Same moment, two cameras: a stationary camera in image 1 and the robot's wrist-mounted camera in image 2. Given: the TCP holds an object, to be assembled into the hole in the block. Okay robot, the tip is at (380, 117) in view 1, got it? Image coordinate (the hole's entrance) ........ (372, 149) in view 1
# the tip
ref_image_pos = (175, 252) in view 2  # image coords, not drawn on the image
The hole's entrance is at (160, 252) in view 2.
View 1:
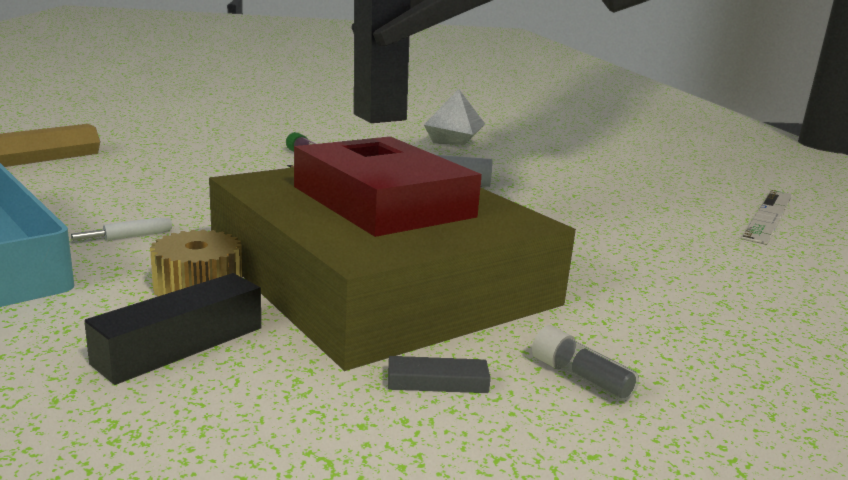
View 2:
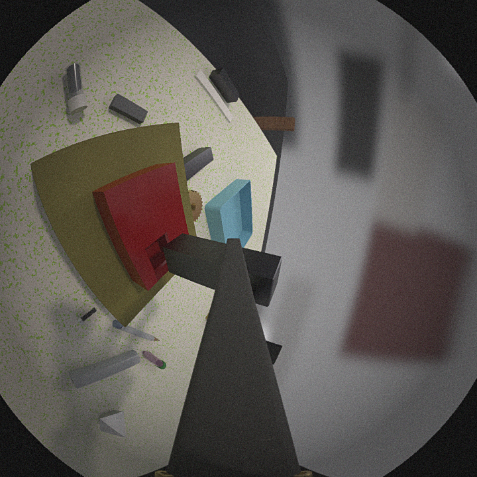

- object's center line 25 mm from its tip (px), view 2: (203, 261)
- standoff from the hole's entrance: 18.5 mm
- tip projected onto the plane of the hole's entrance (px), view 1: (378, 151)
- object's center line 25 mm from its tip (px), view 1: (380, 69)
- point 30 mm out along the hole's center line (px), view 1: (374, 93)
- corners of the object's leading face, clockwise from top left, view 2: (162, 247), (181, 234), (185, 256), (168, 270)
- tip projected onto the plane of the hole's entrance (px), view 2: (158, 246)
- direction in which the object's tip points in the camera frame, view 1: [-0.04, 0.92, 0.38]
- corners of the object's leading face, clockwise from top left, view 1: (355, 115), (388, 112), (405, 120), (371, 123)
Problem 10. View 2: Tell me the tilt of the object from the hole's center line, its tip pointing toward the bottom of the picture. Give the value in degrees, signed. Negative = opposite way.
1.4
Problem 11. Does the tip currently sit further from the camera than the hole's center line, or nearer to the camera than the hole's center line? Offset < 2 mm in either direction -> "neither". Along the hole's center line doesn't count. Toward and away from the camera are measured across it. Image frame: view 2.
nearer
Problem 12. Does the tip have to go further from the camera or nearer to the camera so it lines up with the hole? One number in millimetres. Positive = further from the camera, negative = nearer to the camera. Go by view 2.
4.8
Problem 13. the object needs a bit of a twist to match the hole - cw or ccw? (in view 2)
ccw
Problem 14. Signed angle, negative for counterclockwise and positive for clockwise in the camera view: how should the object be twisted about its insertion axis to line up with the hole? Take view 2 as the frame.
-6.5°
